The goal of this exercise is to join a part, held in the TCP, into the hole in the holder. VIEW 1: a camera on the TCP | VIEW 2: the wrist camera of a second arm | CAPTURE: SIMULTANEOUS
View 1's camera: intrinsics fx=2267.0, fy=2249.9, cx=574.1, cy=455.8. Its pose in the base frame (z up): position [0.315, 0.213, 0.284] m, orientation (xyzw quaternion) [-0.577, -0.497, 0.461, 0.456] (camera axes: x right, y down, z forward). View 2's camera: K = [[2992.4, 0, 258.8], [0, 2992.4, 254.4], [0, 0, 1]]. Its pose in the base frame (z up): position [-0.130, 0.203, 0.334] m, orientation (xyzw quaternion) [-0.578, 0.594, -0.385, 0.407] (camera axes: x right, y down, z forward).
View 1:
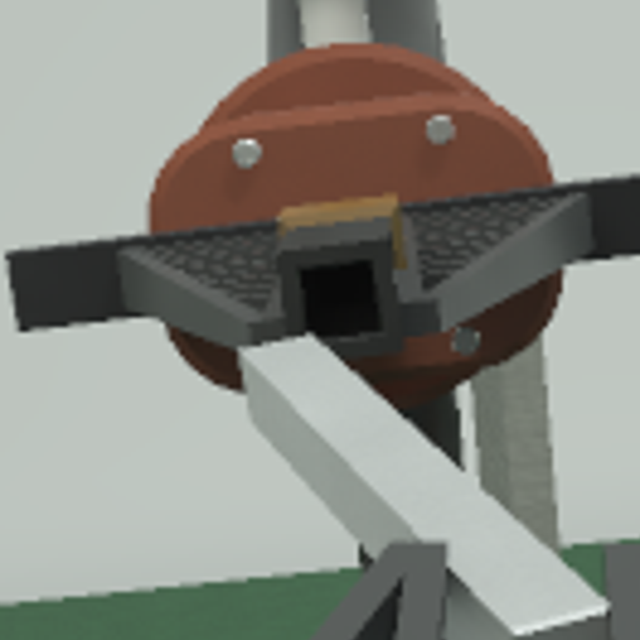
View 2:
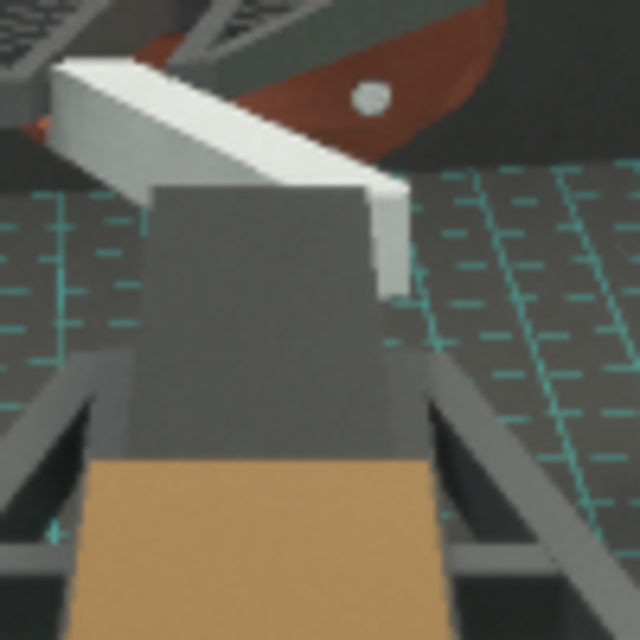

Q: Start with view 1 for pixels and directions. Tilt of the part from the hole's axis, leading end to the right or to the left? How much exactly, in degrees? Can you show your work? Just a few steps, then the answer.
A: Leading end at x=279, y=376
50 mm back along its center line: x=425, y=524
If it were straight, that would be at x=253, y=451
The difference has a component of 170.0 px to the right
At about 11.32 px/mm, that's 170.0 / 11.32 = 15.0 mm
Its rear end leans asin(15.0 / 50) = 17° that way, so its leading end points to the left
Answer: 17° left

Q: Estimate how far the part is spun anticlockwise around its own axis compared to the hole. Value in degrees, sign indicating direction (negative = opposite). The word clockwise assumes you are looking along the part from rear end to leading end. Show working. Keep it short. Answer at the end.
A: Across its leading end, its midline runs from x=247, y=383 to x=311, y=369
Matched to the hole, that would run from x=246, y=382 to x=312, y=370
So it's rolled about 2° anticlockwise
Answer: 2

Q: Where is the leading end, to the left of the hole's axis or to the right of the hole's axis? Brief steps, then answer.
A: Leading end at x=279, y=376, hole at x=340, y=302
Gap along the axis ≈ 20.7 mm
Pushed straight in, it lands at x=287, y=353
Its miss has a component of 53.7 px to the left
Scale that way ≈ 8.52 px/mm
Offset = 53.7 / 8.52 = 6.3 mm
Answer: left

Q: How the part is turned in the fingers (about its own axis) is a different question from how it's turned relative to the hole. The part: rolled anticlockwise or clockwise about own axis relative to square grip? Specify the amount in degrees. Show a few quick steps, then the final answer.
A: Across its leading end, its midline runs from x=247, y=383 to x=311, y=369
Square in the fingers, that would run from x=246, y=379 to x=312, y=373
So it's rolled about 7° anticlockwise
Answer: 7° anticlockwise

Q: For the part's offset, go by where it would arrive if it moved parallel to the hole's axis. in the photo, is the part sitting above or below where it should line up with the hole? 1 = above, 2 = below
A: 2

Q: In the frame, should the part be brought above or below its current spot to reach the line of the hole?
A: Above

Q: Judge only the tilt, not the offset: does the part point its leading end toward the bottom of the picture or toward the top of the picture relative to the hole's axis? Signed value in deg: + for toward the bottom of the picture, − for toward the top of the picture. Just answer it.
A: -9
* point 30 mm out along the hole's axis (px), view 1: x=334, y=330
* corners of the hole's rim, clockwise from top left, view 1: x=299, y=271, x=371, y=262, x=381, y=333, x=309, y=342
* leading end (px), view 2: x=357, y=246
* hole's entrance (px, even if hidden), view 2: x=259, y=285
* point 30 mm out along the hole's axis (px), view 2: x=259, y=134
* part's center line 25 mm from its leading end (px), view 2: x=258, y=193
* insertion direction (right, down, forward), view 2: [0.00, 0.36, -0.93]
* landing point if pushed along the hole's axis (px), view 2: x=367, y=361

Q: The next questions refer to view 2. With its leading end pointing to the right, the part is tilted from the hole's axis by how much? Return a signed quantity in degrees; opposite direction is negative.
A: 17

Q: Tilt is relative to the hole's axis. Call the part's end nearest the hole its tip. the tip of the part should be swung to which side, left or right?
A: left
